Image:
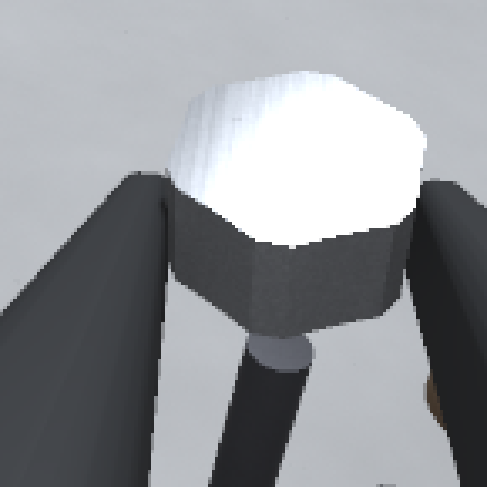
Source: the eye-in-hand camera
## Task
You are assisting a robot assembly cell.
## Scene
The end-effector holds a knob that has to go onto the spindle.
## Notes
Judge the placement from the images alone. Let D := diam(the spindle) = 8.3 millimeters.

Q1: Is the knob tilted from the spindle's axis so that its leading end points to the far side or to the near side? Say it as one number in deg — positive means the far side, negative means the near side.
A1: +9.7
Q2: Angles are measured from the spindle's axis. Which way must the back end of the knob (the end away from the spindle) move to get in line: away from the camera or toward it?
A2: Away from the camera
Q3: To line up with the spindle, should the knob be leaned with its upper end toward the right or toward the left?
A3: Its upper end should be leaned toward the right.
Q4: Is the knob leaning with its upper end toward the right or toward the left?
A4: Its upper end is leaning toward the left.
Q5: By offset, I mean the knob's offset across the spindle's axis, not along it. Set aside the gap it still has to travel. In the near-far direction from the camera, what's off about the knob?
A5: It's too near the camera.
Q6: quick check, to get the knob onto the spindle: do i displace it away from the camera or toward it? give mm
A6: away from the camera, 5.6 mm
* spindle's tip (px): x=280, y=346
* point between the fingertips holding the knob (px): x=289, y=226
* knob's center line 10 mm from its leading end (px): x=296, y=175
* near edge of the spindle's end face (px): x=274, y=369
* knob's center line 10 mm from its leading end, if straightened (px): x=310, y=168
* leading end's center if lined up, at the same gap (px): x=315, y=221
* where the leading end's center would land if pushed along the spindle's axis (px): x=255, y=372
